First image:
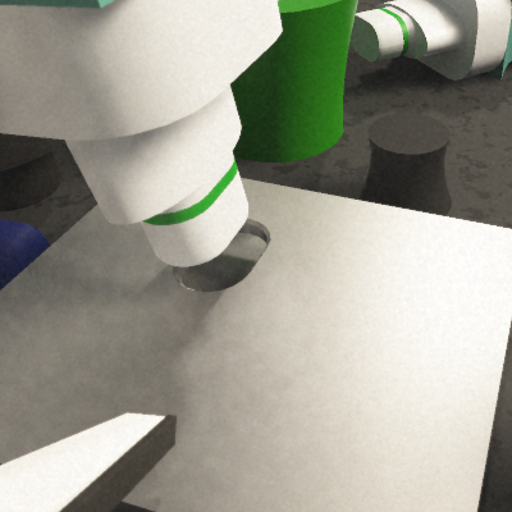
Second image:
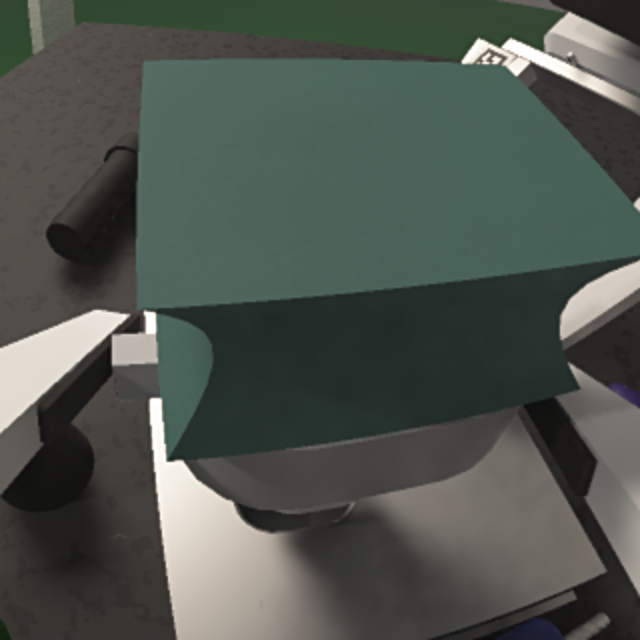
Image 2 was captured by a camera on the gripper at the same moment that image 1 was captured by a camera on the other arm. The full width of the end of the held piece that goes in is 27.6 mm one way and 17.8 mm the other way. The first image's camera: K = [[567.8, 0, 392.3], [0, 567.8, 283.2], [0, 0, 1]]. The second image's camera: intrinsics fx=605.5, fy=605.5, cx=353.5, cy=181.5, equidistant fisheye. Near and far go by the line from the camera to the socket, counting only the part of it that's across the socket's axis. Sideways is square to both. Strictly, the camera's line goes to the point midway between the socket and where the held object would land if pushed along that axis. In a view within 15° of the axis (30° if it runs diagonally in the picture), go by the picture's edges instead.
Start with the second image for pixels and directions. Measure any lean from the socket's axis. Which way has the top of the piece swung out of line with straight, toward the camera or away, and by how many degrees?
Toward the camera, 4°
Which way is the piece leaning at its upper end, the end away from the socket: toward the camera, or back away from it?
Toward the camera
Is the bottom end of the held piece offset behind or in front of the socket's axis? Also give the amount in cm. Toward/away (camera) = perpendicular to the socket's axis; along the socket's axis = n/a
0.0 cm
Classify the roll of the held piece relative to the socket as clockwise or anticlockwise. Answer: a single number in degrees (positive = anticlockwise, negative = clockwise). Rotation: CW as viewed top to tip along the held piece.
0
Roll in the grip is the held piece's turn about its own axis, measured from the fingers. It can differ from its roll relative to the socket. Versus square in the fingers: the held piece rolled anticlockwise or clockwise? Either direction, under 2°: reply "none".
Anticlockwise
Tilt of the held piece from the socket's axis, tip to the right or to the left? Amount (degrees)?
Left, 3°
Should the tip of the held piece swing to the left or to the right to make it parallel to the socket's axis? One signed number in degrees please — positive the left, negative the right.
-3
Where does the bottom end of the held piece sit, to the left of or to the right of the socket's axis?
Right
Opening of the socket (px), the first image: [223, 252]
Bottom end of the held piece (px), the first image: [204, 230]
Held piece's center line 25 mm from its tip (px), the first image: [169, 139]
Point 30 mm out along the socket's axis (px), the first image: [199, 150]
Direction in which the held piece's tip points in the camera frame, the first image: [0.07, 0.72, 0.69]
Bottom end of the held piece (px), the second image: [312, 477]
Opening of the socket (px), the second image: [295, 493]
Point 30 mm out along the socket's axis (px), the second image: [298, 425]
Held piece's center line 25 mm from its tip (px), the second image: [323, 424]
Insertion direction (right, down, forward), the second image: [-0.10, 0.84, 0.53]
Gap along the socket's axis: 0.9 cm
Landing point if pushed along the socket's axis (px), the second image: [310, 496]
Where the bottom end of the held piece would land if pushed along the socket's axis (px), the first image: [211, 259]
